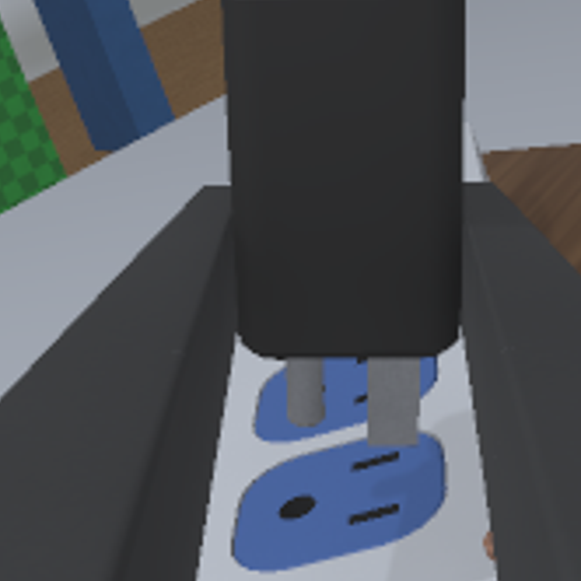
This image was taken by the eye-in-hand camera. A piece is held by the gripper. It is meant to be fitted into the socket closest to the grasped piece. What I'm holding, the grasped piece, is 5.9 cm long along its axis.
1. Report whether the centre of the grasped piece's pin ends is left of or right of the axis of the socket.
Right
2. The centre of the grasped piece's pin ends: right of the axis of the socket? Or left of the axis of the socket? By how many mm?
5.5 mm right
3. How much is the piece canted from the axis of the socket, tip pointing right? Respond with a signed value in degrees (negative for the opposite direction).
-17
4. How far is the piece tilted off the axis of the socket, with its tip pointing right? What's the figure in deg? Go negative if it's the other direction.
-17
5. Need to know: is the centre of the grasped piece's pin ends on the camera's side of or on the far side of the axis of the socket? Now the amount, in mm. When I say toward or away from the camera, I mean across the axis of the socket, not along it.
2.2 mm to the camera's side
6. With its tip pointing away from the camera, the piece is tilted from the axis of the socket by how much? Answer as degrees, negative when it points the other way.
4
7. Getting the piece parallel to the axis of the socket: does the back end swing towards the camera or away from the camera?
Away
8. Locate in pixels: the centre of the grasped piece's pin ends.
(352, 419)
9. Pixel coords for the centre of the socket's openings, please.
(338, 496)
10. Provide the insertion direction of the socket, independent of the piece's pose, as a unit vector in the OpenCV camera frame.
[0.33, 0.88, 0.35]
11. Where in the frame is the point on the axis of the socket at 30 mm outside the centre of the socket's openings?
(260, 304)
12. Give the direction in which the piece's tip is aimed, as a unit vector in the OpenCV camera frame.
[0.02, 0.92, 0.38]
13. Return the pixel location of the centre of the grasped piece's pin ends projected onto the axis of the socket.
(310, 427)
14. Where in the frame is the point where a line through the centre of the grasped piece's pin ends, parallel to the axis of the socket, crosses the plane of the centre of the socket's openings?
(379, 489)
